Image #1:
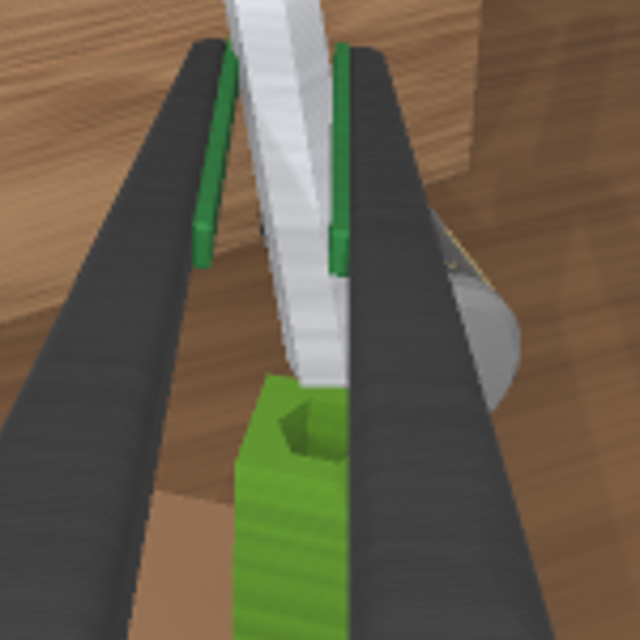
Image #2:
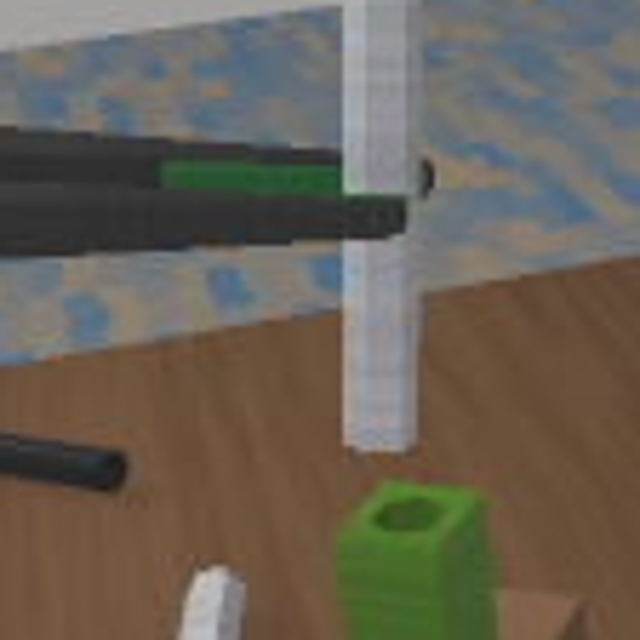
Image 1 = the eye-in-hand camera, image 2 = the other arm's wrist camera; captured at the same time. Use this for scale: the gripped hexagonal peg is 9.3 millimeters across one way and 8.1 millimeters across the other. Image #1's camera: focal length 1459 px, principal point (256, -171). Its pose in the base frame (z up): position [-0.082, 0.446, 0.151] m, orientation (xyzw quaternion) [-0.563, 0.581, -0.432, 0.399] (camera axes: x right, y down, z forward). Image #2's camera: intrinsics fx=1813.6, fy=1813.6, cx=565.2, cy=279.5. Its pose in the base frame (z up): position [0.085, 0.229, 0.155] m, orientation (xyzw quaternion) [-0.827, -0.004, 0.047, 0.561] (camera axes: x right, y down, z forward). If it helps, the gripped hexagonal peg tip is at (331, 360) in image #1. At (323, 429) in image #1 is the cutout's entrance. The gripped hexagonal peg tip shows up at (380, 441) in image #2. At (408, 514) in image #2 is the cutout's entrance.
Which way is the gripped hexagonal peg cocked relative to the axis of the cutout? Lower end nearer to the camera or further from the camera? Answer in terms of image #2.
Nearer
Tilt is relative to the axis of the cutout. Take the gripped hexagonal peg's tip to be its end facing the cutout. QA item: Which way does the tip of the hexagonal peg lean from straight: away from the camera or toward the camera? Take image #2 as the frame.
The tip leans 9° toward the camera.
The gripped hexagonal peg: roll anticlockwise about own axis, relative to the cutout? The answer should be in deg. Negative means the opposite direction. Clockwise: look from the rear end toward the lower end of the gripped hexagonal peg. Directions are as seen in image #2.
1
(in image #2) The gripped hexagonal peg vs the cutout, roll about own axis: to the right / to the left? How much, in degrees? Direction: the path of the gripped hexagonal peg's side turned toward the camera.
Right, 1°
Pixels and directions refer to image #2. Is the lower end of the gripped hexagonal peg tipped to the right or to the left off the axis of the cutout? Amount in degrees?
Left, 7°
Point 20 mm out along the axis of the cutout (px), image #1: (331, 267)
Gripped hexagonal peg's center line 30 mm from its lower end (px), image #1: (286, 89)
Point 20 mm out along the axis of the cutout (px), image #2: (392, 372)
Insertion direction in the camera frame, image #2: [0.07, 0.93, 0.37]
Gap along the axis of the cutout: 10.7 mm
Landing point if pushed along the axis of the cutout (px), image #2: (389, 516)
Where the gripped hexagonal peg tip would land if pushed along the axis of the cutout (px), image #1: (327, 446)
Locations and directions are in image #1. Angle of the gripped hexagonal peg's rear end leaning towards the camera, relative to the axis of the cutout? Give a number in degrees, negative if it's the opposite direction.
-4
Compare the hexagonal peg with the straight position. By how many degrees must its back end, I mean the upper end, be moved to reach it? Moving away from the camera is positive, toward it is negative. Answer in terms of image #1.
-4°
